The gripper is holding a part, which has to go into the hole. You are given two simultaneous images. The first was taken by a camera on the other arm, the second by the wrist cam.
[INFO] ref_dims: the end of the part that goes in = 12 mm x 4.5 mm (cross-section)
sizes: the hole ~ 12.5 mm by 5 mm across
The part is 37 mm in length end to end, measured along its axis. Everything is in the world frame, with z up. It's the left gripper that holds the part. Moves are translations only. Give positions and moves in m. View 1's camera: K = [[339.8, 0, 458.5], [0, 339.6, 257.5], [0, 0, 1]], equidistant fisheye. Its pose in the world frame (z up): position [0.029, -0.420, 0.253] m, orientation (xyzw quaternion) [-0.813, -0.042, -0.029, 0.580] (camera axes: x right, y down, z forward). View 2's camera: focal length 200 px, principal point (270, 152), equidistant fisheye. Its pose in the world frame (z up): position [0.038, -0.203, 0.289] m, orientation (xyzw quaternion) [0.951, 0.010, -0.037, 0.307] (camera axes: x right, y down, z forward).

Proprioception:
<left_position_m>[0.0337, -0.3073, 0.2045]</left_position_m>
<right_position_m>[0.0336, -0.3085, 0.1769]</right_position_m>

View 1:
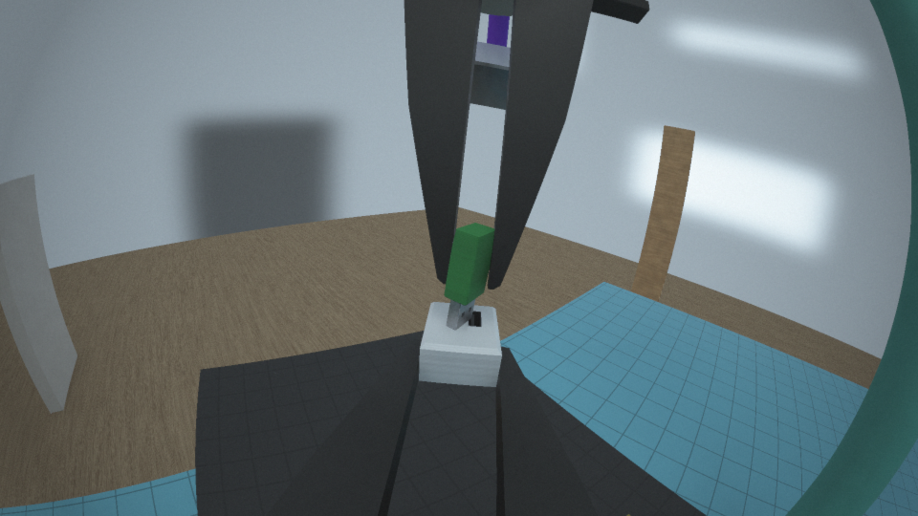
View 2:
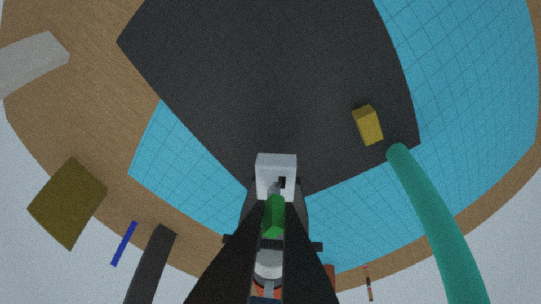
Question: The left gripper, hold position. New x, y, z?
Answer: [0.0337, -0.3073, 0.2045]
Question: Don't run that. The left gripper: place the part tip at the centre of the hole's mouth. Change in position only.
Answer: [0.0062, 0.0046, -0.0003]
